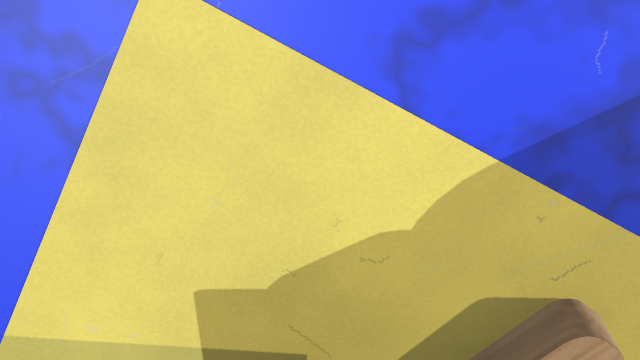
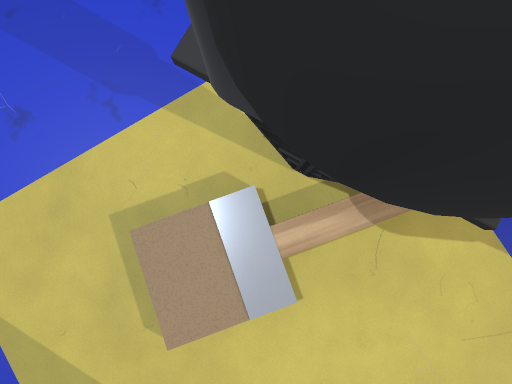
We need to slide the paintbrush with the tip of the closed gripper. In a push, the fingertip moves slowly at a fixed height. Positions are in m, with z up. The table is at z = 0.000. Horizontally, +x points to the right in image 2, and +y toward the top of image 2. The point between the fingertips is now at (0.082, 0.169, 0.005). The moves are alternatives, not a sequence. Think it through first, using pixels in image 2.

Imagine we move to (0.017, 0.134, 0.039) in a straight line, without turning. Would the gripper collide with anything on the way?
Path of the gripper's tip: (304, 163) to (171, 224)
Height above the table: 0.005 m to 0.039 m
Nothing is in the way.
Answer: No.

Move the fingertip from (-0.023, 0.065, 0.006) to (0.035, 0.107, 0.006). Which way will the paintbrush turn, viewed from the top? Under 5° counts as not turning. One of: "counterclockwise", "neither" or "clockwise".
Center of mass: (258, 248)
Path: (108, 357) to (219, 276)
The line of the push goes through the center of mass.
That leaves almost no lever to turn it.
Answer: neither

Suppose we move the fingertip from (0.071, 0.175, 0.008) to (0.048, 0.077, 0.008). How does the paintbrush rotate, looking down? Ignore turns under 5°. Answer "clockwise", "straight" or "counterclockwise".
Center of mass: (258, 248)
Path: (284, 152) to (242, 334)
Looking along the push, its line passes 0.002 m left of the center of mass.
The fingertip meets that side 57° from head-on, so it slides along it, and the force ends up left of the center of mass.
That turns it clockwise.
Answer: clockwise

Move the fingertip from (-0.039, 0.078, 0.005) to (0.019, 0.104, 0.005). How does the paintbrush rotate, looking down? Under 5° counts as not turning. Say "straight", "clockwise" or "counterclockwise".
Center of mass: (258, 248)
Path: (80, 329) to (189, 280)
Looking along the push, its line passes 0.001 m right of the center of mass.
That leaves almost no lever to turn it.
Answer: straight

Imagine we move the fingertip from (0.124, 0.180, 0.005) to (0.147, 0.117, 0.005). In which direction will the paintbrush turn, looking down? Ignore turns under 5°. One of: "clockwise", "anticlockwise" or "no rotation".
Center of mass: (258, 248)
Path: (377, 144) to (424, 257)
Looking along the push, its line passes 0.084 m left of the center of mass.
Pushing on the left turns it clockwise.
Answer: clockwise
